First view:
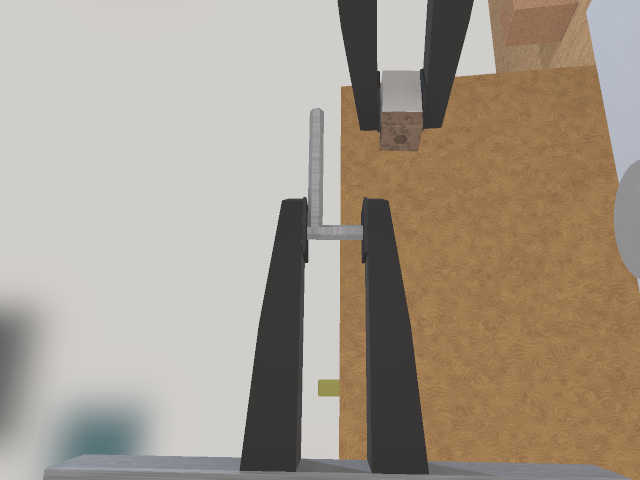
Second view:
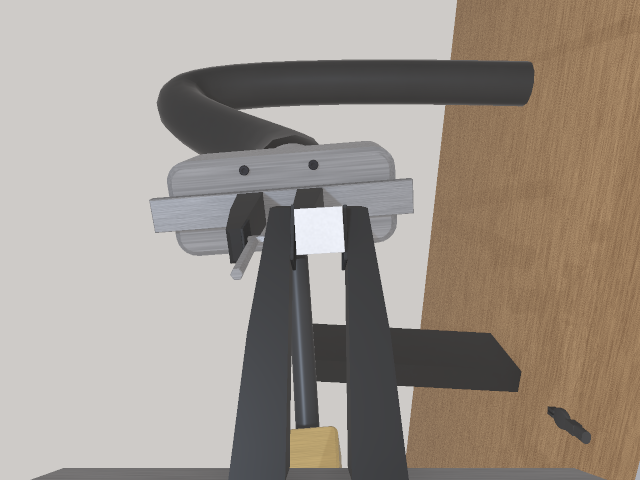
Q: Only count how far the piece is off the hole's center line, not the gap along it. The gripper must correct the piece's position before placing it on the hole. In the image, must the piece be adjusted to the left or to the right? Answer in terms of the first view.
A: To the right

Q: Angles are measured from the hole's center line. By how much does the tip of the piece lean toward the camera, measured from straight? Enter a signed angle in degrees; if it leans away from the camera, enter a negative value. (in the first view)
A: 15°

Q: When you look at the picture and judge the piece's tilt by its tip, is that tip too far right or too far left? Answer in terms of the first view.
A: The tip is too far left.

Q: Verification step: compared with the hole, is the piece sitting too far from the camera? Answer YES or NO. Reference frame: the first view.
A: NO
